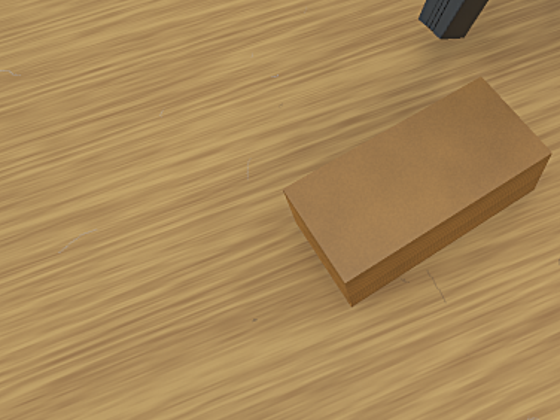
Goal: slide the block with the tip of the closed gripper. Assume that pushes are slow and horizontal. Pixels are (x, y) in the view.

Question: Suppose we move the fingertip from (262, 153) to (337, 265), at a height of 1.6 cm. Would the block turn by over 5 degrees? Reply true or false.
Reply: true
